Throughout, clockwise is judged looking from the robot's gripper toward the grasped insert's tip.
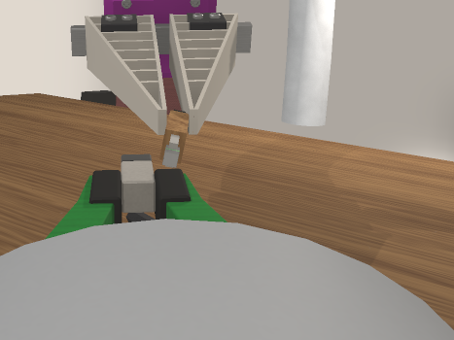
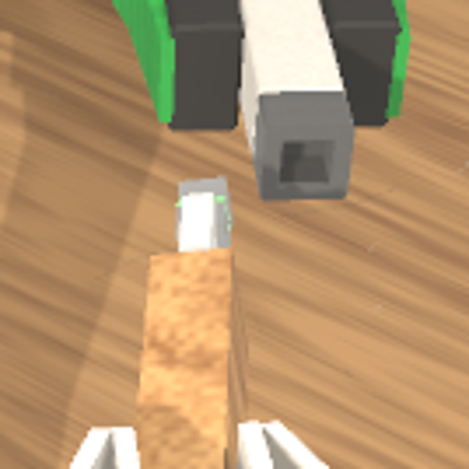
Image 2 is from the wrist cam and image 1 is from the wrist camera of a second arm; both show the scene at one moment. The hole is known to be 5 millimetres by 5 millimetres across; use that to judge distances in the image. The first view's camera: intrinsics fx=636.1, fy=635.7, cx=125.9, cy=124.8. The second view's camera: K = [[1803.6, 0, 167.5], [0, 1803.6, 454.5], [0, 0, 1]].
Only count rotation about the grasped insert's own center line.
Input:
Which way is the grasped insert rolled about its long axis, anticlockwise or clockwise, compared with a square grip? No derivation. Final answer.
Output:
Anticlockwise
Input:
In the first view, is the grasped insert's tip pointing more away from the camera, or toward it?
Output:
Toward
